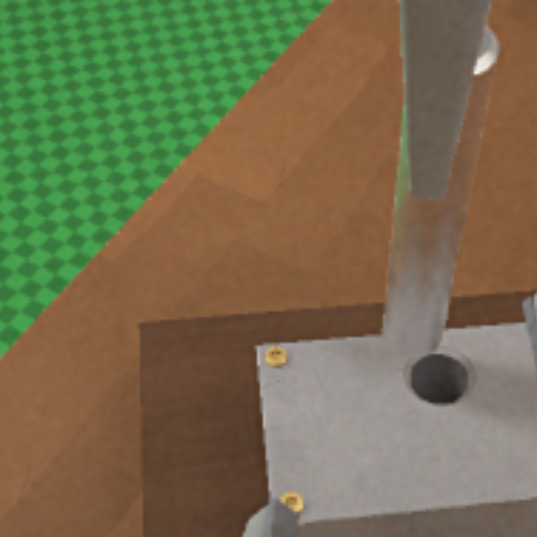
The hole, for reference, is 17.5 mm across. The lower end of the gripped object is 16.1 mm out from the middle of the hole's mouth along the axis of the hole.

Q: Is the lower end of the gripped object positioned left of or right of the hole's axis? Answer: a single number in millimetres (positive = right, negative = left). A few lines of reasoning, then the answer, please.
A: Tip at [412, 334], hole at [439, 375]
Gap along the axis ≈ 16.1 mm
Pushed straight in, it lands at [407, 367]
Its miss has a component of 32.9 px left
Scale that way ≈ 3.45 px/mm
Offset = 32.9 / 3.45 = 9.5 mm
Final answer: -9.5

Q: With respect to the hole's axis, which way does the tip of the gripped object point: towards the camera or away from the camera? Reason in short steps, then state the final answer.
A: If it were straight, the gripped object would be seen about 36° from end-on
It's seen about 34° from end-on
Its upper end leans 36 - 34 = 2° towards the camera, so its tip points away from the camera
Final answer: Away
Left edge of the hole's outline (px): [410, 370]
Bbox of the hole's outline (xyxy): [410, 350, 469, 400]
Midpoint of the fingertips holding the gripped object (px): [439, 147]
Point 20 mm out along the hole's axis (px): [447, 334]
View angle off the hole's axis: 34°
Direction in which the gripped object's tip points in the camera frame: [-0.06, 0.48, 0.88]
